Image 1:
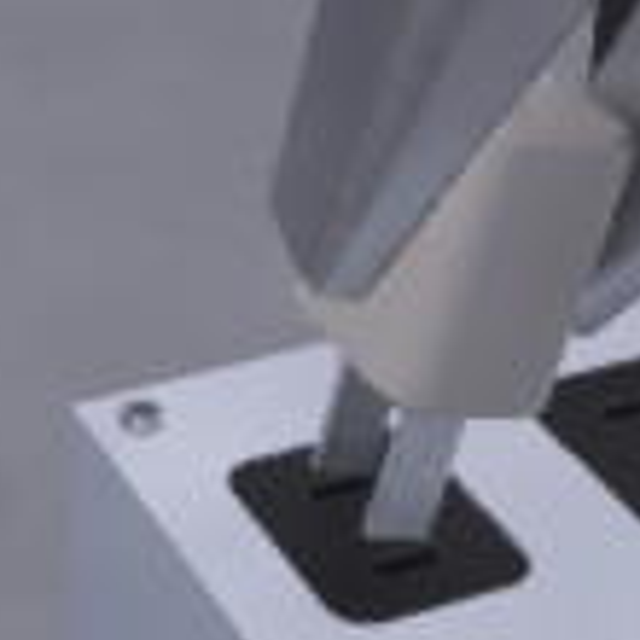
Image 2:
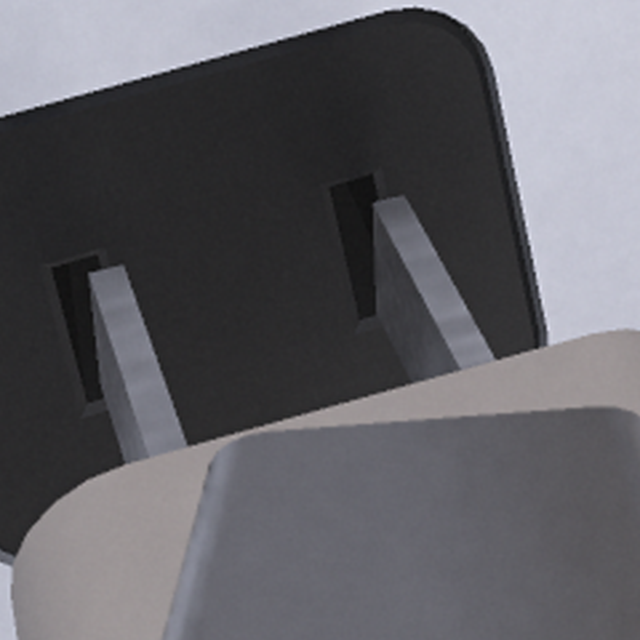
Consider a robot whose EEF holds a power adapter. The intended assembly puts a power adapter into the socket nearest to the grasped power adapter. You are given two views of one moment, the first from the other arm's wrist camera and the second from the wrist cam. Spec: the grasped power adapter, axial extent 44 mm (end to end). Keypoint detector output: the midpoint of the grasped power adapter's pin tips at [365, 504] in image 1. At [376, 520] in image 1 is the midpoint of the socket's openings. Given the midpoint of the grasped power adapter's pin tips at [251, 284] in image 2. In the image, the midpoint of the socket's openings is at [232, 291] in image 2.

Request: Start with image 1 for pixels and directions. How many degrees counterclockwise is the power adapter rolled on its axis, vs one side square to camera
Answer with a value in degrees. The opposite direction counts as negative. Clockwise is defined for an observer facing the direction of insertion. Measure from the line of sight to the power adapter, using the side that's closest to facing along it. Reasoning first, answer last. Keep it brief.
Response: Across its tip, its midline runs from [336, 503] to [393, 505]
Square to the camera, that would run from [334, 495] to [396, 514]
So it's rolled about 33° counterclockwise
So: +33

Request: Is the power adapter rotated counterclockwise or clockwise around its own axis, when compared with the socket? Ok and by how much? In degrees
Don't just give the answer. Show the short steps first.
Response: Across its tip, its midline runs from [336, 503] to [393, 505]
Matched to the socket, that would run from [338, 505] to [391, 504]
So it's rolled about 6° clockwise
So: Clockwise, 6°

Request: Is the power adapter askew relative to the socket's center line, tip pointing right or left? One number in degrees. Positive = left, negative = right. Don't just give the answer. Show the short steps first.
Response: Tip at [365, 504]
30 mm back along its center line: [453, 225]
If it were straight, that would be at [395, 245]
The difference has a component of 56.0 px right
At about 11.15 px/mm, that's 56.0 / 11.15 = 5.0 mm
Its rear end leans asin(5.0 / 30) = 10° that way, so its tip points left
So: +10

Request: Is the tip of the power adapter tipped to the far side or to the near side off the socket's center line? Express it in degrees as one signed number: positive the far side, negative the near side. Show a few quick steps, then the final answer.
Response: If it were straight, the power adapter would be seen about 52° from end-on
It's seen about 65° from end-on
Its rear end leans 65 - 52 = 13° to the far side, so its tip points to the near side
So: -13

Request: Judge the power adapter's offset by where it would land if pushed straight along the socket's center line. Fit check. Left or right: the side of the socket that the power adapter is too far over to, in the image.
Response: Left

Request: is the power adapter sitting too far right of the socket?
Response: no
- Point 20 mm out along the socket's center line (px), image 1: [396, 353]
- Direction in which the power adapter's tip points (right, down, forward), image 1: [-0.19, 0.87, 0.45]
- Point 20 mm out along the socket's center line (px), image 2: [303, 534]
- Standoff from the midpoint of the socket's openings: 1.6 mm
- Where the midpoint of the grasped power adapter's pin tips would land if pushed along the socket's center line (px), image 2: [247, 269]
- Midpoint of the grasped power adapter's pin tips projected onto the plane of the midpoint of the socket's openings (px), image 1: [363, 517]

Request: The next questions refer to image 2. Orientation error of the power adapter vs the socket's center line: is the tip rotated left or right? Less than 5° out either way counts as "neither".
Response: neither

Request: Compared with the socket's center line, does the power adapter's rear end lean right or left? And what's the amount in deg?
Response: Right, 4°
